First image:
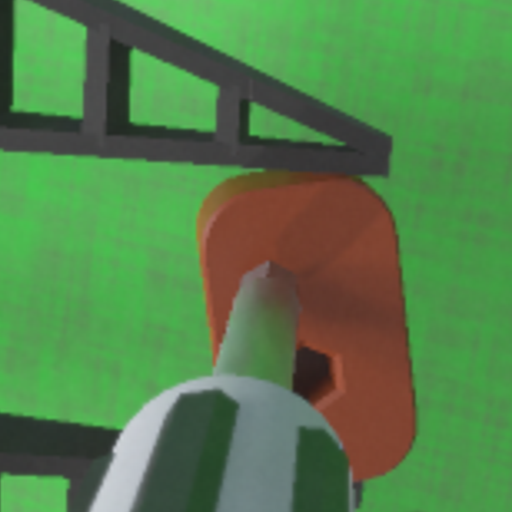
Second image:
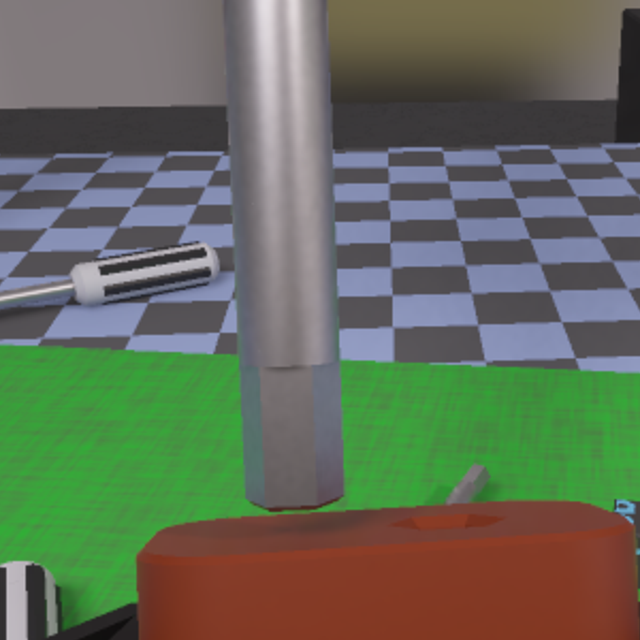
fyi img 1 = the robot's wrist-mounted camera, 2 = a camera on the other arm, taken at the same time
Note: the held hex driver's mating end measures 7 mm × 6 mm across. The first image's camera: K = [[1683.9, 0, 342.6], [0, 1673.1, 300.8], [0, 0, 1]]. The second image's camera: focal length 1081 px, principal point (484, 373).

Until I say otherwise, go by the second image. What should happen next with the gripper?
Swing the held hex driver's rear end 7 degrees to the far side, pivoting on its tip. Roll it 6 degrees counterclockwise, as seen from its rear end. Move the held hex driver 11.0 mm right and 3.9 mm to the far side. Then push it straight in.
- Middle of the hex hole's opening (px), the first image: (308, 378)
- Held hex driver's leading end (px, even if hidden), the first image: (270, 289)
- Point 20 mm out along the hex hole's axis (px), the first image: (327, 425)
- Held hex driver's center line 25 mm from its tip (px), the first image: (260, 342)
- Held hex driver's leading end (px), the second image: (295, 502)
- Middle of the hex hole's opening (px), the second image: (447, 521)
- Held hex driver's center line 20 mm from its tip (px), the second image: (284, 216)
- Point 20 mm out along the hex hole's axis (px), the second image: (437, 256)
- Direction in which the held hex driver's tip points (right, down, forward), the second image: [0.02, 0.99, 0.11]
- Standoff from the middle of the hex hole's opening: 2.4 mm
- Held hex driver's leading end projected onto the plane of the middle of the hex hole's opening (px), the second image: (296, 536)
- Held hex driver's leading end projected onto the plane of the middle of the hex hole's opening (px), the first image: (269, 285)
